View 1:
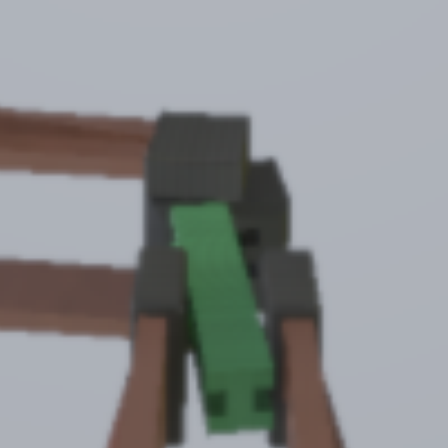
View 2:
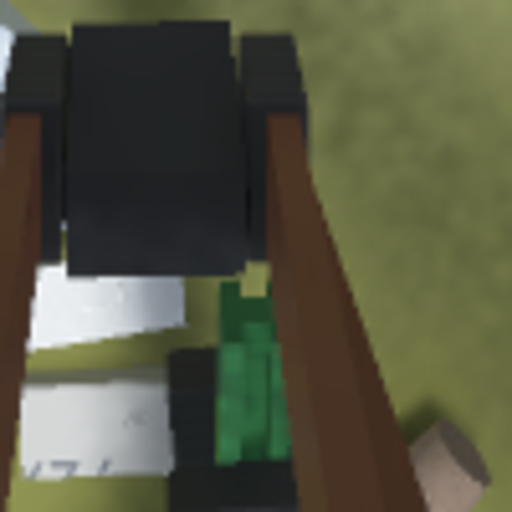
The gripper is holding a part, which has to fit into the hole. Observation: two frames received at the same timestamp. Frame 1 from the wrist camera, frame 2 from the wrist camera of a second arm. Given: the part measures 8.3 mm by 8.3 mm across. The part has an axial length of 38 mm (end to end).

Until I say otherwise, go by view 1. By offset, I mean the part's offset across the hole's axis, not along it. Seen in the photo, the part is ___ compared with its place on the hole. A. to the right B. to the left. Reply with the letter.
B
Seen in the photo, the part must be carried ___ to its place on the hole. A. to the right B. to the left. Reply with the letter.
A
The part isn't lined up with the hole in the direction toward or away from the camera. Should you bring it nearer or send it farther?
Farther
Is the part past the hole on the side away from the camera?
No
